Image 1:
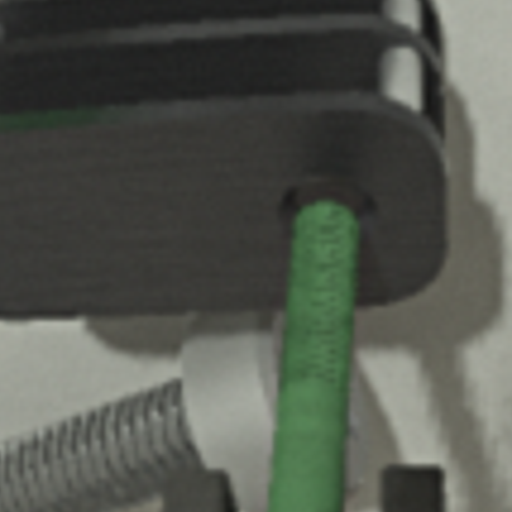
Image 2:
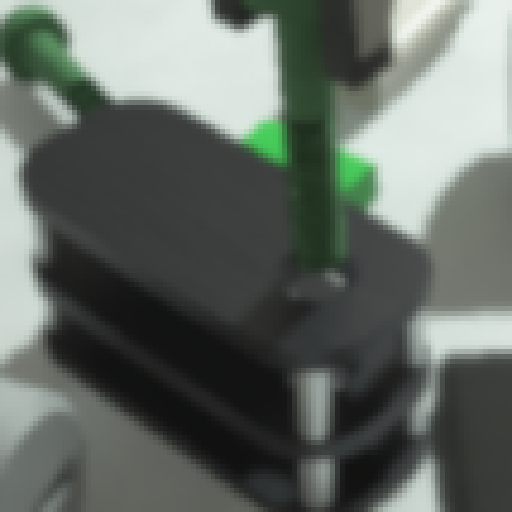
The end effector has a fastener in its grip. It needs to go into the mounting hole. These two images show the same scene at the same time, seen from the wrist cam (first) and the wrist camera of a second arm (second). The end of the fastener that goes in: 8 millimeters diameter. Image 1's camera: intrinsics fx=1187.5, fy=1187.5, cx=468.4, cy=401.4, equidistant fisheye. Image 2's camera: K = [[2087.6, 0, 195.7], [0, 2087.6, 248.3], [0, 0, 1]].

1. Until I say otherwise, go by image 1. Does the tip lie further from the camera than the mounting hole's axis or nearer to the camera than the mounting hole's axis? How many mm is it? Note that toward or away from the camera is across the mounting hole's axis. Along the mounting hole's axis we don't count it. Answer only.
nearer, 1 mm
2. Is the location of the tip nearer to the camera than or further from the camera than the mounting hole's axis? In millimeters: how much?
nearer, 1 mm
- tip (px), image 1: (326, 225)
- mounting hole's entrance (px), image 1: (328, 214)
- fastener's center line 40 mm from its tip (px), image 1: (306, 500)
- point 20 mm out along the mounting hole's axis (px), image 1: (320, 331)
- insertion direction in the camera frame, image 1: [-0.04, -0.76, 0.65]
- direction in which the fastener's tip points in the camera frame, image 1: [-0.03, -0.78, 0.63]
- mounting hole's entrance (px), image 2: (316, 272)
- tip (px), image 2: (319, 255)
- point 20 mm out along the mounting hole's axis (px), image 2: (311, 165)
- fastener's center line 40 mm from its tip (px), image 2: (302, 31)
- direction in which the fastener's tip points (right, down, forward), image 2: [0.10, 0.76, 0.64]
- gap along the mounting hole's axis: 3 mm
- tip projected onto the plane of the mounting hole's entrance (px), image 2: (319, 270)
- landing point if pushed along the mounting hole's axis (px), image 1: (327, 210)
